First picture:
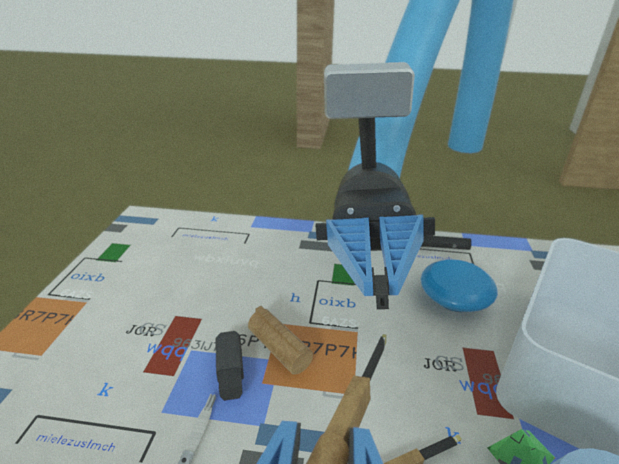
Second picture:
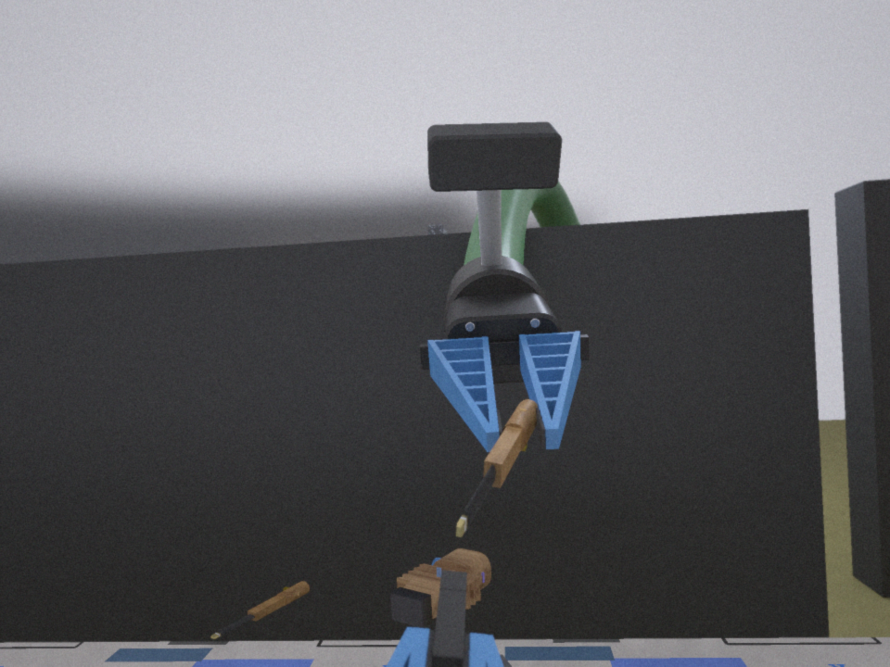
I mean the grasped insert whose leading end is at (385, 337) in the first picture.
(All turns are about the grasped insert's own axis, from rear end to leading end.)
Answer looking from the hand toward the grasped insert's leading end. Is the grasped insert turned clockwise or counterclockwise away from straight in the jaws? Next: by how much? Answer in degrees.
counterclockwise, 7°
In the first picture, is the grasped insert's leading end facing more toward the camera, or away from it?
away
